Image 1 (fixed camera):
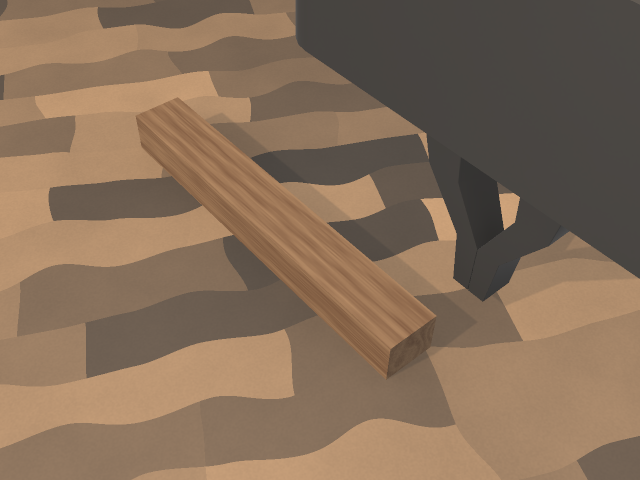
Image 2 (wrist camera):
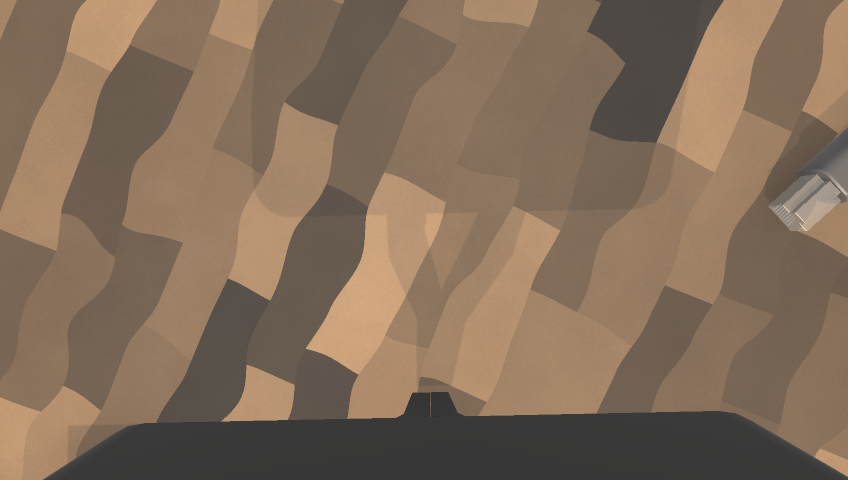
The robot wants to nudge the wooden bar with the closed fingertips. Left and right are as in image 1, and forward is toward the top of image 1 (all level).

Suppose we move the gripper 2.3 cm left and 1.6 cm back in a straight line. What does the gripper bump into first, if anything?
The wooden bar
